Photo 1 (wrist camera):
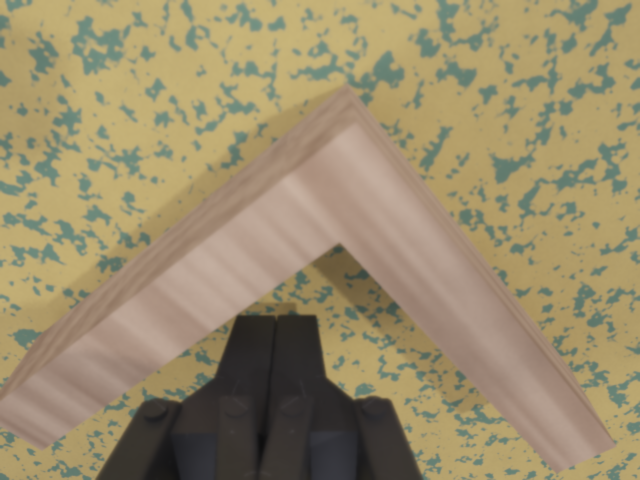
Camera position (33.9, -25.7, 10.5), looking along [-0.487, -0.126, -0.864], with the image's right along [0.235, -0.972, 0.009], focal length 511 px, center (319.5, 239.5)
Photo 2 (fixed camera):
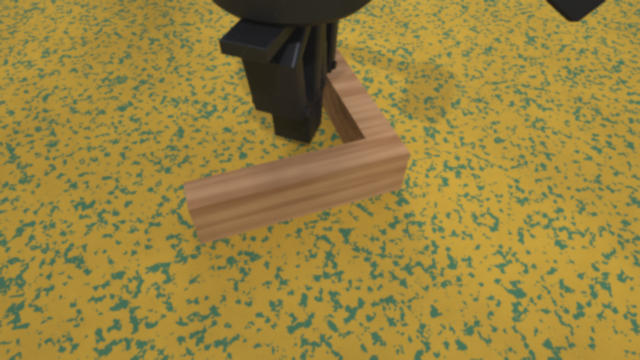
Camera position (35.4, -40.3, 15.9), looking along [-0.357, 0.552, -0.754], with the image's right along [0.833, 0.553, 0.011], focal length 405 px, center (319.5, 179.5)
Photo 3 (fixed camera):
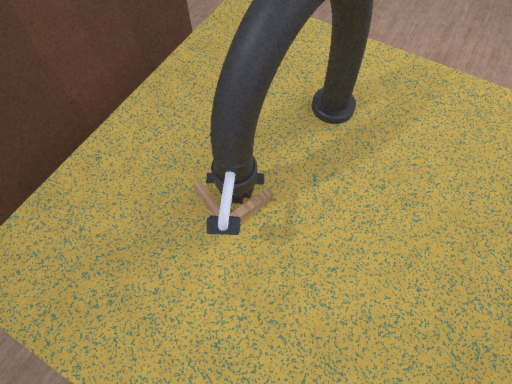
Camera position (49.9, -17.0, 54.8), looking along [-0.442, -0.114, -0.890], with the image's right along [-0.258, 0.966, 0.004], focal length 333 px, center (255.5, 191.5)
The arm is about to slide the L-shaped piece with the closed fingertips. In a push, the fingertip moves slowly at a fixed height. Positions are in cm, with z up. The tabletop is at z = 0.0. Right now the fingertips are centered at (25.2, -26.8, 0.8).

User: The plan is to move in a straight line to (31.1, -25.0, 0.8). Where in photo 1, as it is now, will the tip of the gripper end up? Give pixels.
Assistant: (248, 96)

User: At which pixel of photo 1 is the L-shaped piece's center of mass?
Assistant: (320, 298)

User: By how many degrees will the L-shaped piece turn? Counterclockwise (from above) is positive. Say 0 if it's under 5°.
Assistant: -39

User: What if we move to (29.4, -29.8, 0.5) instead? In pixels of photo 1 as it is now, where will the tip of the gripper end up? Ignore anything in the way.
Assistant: (451, 221)

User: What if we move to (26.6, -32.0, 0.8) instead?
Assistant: (496, 339)

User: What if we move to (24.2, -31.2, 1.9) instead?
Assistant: (441, 434)

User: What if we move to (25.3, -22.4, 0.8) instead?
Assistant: (96, 310)

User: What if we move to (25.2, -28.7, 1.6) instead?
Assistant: (352, 383)
